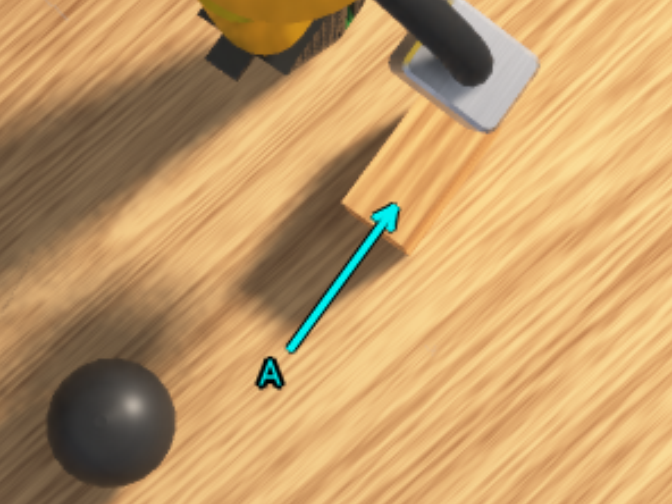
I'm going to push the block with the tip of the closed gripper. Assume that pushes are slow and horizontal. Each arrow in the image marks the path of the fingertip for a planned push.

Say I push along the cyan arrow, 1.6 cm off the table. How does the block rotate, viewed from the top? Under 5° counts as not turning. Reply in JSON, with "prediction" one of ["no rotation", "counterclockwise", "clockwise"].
{"prediction": "no rotation"}
